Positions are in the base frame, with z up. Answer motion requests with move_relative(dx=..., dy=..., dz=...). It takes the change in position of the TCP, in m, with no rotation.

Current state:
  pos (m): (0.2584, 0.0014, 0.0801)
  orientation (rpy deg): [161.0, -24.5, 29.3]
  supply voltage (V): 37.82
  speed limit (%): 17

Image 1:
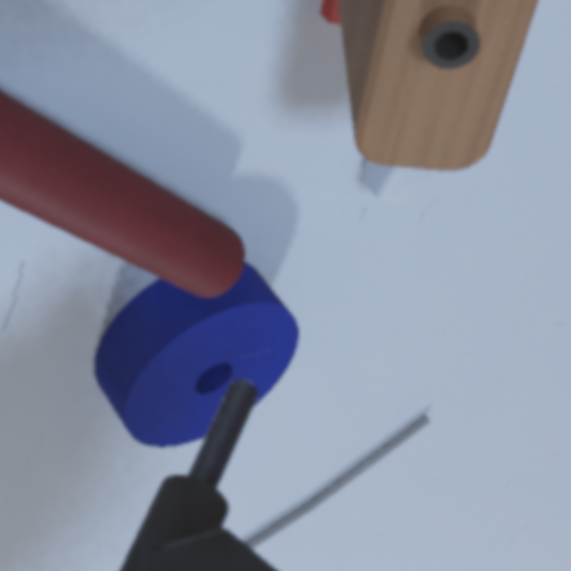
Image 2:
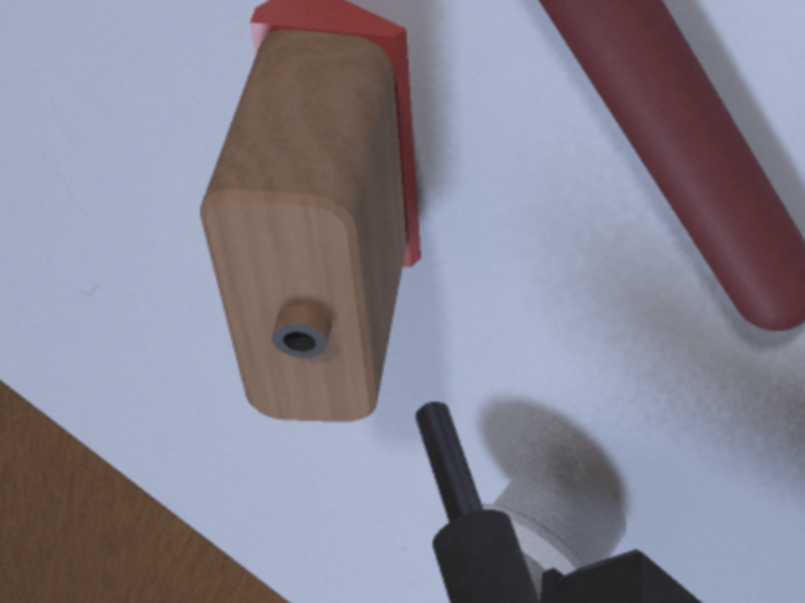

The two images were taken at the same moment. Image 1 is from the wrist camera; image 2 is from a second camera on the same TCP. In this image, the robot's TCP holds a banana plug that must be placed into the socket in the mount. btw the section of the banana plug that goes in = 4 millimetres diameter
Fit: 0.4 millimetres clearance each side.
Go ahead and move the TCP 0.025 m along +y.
move_relative(dx=0.0000, dy=0.0250, dz=0.0000)
